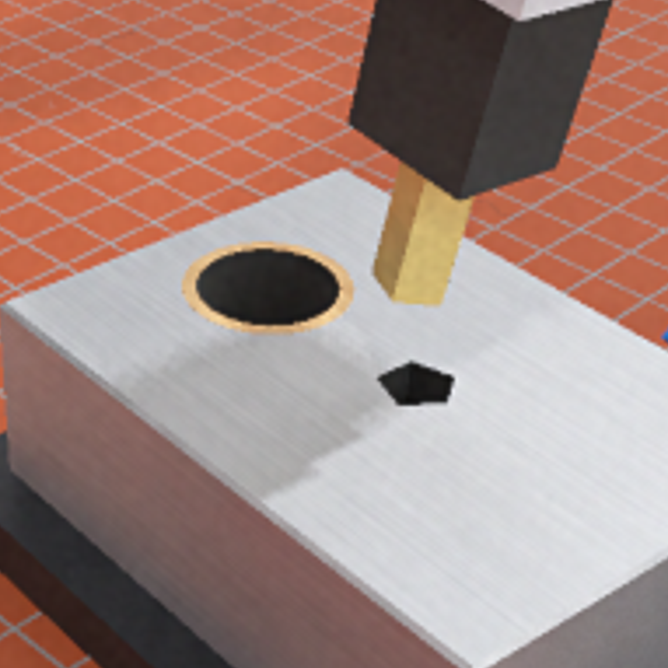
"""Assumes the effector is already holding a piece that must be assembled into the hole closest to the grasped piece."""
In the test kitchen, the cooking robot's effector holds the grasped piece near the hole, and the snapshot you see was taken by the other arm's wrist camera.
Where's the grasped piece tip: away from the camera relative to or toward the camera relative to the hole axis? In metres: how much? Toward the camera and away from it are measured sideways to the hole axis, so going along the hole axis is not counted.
0.000 m
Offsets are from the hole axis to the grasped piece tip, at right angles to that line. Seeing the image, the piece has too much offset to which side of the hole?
The left
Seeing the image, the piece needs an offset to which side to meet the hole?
The right
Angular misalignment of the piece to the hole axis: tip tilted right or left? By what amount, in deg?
7° left
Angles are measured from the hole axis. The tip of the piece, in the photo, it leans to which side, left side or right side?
left
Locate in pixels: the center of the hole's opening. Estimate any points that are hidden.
(417, 384)
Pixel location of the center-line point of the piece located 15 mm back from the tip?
(448, 154)
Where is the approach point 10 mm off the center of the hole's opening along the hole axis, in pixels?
(428, 304)
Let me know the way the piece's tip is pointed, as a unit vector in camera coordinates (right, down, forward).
[-0.11, 0.69, 0.71]
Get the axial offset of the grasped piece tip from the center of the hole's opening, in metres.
0.012
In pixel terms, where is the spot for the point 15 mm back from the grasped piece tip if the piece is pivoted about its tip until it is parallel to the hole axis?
(429, 150)
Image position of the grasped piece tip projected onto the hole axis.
(431, 290)
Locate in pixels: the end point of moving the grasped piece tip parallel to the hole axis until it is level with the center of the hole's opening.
(398, 380)
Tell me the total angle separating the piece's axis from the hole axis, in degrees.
7
